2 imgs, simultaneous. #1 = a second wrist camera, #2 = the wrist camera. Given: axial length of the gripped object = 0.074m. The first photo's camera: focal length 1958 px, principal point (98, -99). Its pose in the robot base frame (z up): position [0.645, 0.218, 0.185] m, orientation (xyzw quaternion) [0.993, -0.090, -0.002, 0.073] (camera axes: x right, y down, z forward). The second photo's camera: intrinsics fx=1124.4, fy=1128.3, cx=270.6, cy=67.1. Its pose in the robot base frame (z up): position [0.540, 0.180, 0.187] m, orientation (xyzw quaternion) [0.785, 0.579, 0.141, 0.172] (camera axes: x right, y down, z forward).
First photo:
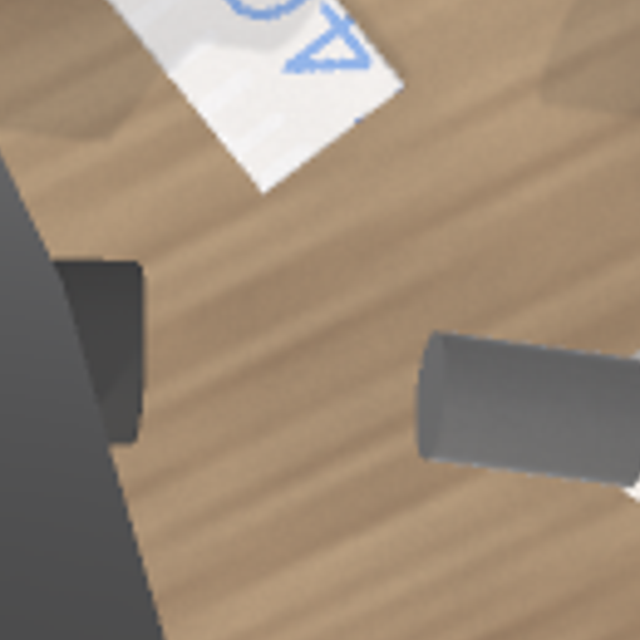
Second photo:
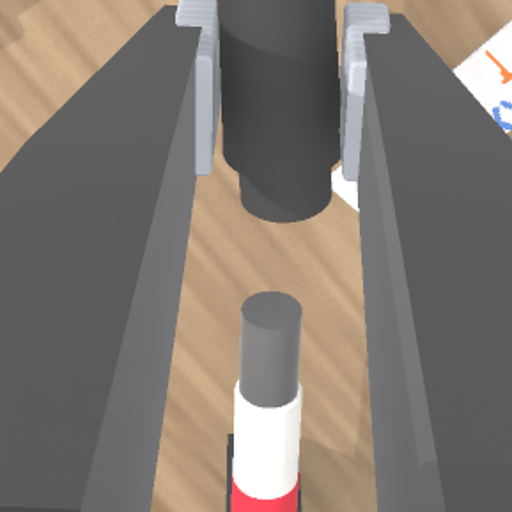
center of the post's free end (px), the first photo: (430, 394)
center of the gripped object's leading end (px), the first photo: (137, 353)
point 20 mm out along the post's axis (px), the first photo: (205, 364)
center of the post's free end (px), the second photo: (271, 309)
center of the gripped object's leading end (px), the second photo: (286, 196)
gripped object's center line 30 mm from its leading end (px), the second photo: (277, 37)
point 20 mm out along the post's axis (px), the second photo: (275, 216)
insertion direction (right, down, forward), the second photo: [-0.03, 0.90, 0.43]
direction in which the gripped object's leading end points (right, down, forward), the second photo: [0.05, 0.88, 0.47]
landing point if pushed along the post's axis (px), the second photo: (280, 322)
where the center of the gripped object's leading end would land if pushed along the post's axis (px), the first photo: (440, 394)
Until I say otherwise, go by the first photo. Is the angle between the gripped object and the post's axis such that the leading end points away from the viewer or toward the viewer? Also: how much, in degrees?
away, 1°
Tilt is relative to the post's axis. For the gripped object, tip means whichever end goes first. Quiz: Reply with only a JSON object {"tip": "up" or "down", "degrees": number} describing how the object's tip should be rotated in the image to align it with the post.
{"tip": "down", "degrees": 5}
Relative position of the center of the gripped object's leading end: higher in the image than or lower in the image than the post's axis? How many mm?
higher, 0.1 mm
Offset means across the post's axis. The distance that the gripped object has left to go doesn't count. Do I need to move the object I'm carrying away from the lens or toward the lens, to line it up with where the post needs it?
I need to move it away from the lens.
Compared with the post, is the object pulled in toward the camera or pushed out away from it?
Pulled in
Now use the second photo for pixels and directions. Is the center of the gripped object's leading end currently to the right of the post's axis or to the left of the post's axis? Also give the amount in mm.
right, 1.7 mm
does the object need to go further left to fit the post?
yes
